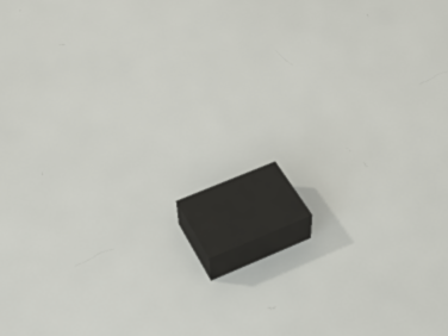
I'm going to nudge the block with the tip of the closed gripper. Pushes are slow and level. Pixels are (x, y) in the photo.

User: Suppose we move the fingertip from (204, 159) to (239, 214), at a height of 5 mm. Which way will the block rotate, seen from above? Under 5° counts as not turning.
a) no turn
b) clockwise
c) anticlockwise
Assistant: a
